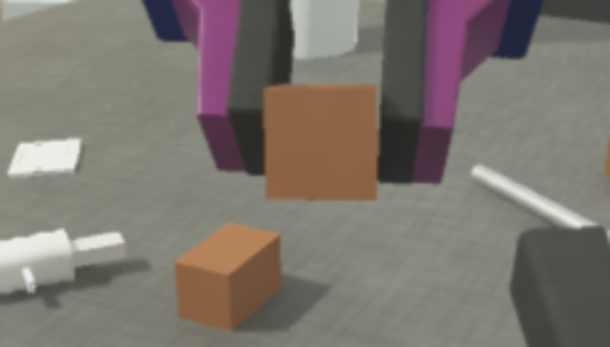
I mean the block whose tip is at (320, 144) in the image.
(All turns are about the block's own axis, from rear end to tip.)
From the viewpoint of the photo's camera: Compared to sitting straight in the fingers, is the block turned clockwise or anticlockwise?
anticlockwise

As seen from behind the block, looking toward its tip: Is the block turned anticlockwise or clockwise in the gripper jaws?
clockwise

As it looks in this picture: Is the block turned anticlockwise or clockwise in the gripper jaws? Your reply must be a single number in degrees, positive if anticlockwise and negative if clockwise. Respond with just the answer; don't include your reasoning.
+3
